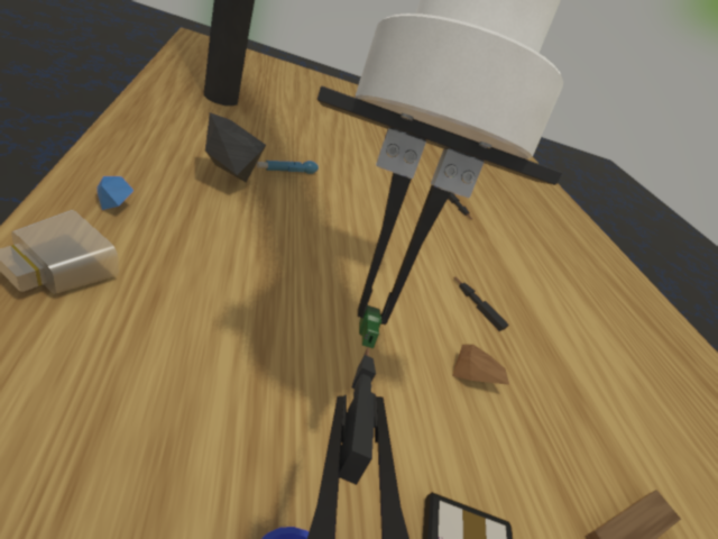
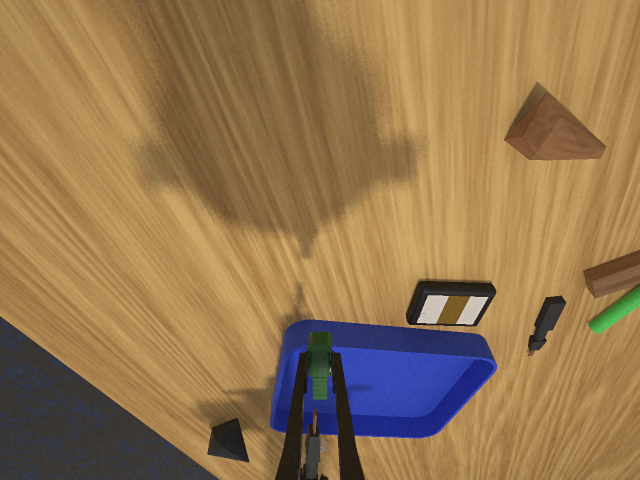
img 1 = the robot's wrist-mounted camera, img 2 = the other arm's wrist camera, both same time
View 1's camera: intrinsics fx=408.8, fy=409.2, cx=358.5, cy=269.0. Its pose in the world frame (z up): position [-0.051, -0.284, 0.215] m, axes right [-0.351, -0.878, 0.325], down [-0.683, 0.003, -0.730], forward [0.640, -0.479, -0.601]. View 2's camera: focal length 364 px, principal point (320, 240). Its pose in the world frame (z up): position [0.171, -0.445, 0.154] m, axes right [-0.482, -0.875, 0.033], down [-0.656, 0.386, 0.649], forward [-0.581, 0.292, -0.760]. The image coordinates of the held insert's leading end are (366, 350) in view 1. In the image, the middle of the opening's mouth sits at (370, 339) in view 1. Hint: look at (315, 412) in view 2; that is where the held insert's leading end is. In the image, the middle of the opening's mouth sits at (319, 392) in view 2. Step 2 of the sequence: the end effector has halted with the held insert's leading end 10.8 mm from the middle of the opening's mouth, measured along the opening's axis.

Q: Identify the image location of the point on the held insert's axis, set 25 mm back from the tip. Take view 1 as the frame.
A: (363, 383)

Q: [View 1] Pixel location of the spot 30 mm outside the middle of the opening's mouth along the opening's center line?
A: (371, 376)

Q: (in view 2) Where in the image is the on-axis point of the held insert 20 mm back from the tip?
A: (312, 447)

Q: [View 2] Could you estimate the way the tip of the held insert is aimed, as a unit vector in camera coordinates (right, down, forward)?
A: [0.06, -0.93, -0.36]

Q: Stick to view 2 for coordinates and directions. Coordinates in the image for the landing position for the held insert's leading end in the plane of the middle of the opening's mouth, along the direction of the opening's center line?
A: (315, 391)

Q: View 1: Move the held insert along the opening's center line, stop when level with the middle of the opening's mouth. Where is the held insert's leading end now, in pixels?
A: (366, 338)

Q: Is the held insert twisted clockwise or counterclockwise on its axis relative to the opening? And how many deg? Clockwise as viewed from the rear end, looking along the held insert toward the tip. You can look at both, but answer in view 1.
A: Unclear from this view: somewhere between 12.0° clockwise and 20.0° counterclockwise. A closer look or another angle would help.

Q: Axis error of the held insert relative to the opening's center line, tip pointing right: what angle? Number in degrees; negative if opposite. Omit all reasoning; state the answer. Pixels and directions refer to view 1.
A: 3.3

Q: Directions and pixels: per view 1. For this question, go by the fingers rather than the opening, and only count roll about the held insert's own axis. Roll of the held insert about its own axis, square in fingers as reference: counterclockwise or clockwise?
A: clockwise

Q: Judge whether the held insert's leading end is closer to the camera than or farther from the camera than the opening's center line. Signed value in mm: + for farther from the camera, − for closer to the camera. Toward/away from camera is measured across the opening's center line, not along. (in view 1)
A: -0.5

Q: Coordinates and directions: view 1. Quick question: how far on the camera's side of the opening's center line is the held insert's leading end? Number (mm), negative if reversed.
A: 0.5

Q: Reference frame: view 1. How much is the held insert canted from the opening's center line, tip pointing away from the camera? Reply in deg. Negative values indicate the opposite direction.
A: 1.2
